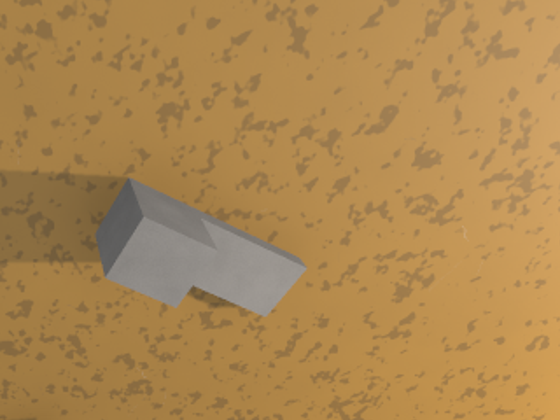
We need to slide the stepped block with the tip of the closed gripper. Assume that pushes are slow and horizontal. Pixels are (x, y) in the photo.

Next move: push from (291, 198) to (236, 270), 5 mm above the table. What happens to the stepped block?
It slides, and turns clockwise by about 25° (seen from above).
